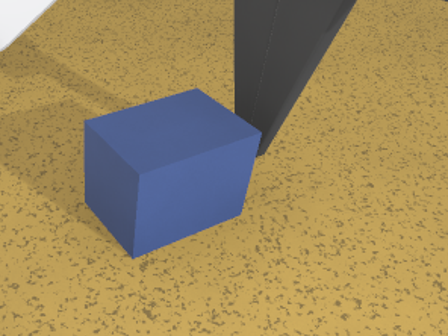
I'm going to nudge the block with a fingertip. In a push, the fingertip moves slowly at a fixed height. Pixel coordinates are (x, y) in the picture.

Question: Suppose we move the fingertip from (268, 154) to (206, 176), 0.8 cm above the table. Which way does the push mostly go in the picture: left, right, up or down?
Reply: left

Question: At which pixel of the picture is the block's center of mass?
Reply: (166, 170)

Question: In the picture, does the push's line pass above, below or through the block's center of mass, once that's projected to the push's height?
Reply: Through it

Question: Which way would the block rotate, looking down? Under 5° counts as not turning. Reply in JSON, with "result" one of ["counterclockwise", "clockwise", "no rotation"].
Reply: {"result": "no rotation"}
